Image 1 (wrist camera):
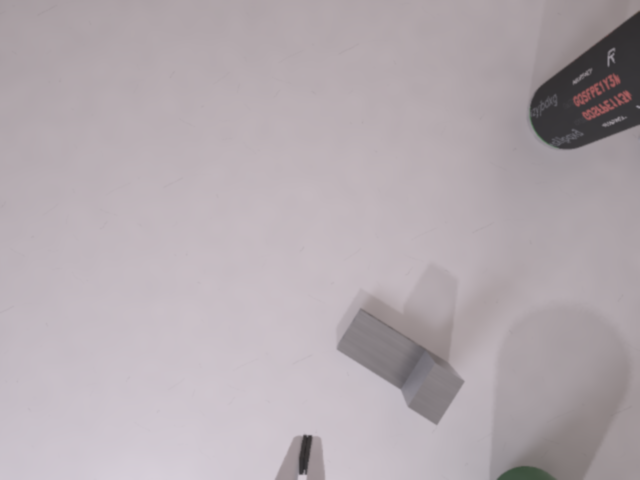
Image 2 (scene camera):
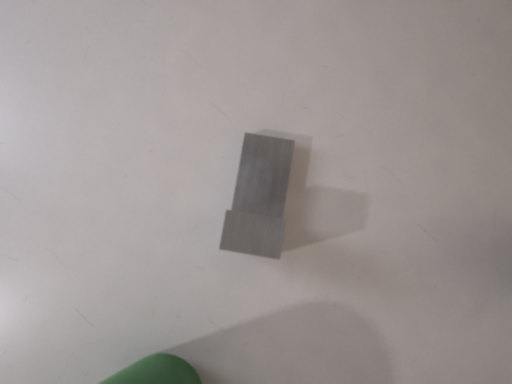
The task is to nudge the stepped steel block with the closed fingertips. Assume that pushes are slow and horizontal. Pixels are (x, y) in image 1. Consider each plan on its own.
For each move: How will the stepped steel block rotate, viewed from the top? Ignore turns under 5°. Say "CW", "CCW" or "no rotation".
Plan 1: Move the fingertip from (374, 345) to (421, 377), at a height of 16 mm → no rotation
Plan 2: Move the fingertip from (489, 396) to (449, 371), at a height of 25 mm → CCW
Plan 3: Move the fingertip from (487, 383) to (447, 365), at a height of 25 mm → CCW
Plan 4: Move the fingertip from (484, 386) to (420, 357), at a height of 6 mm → CCW
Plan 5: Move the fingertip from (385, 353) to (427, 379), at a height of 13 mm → no rotation
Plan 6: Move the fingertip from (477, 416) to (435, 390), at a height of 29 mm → no rotation
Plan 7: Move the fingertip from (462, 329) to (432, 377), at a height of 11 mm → CW
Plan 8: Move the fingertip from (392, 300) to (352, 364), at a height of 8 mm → CCW
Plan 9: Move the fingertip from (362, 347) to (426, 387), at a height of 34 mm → no rotation
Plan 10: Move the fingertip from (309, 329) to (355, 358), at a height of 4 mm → CCW
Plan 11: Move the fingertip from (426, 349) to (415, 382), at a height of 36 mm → no rotation
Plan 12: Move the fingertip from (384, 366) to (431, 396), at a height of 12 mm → CCW
